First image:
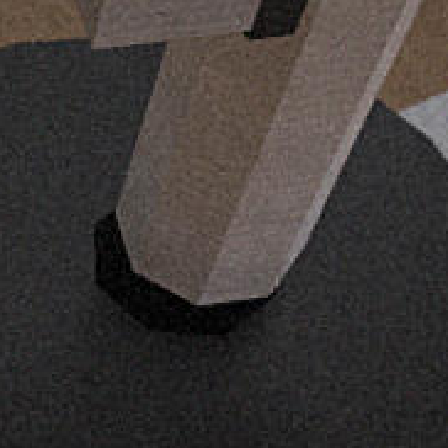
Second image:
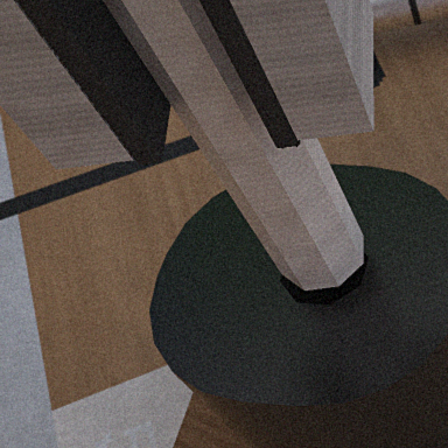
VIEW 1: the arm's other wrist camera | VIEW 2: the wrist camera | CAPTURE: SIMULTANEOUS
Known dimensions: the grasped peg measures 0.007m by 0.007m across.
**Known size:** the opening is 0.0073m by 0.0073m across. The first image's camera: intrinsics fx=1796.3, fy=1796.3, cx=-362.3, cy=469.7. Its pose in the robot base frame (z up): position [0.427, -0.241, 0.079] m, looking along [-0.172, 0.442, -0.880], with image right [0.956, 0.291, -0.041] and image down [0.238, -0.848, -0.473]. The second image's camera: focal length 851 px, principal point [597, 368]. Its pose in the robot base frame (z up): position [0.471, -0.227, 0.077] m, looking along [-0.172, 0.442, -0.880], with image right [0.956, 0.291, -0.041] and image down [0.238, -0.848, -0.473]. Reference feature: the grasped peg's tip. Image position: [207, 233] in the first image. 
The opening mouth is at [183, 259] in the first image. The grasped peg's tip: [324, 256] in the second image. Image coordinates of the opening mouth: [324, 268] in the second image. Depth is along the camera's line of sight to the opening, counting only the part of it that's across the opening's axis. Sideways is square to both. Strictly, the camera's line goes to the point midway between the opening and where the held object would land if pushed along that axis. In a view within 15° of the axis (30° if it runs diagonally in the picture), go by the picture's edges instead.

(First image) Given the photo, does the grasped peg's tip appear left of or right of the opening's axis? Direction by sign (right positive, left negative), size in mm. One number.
0.5
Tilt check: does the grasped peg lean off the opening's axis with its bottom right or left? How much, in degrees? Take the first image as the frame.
0 degrees
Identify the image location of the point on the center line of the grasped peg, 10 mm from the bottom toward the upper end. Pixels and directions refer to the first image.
[271, 69]
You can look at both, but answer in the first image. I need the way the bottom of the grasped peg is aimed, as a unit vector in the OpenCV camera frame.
[0.05, 0.47, 0.88]
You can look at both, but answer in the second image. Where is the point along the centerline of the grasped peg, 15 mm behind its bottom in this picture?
[254, 131]
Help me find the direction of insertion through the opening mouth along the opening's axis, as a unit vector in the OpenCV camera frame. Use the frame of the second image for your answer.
[0.04, 0.47, 0.88]
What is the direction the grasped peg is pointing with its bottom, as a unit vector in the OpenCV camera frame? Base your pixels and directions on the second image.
[0.05, 0.47, 0.88]
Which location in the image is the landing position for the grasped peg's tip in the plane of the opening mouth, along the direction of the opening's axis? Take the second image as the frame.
[330, 268]
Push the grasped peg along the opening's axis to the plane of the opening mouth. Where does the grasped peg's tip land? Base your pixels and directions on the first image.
[196, 259]
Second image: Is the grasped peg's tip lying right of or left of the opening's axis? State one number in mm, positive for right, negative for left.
0.5
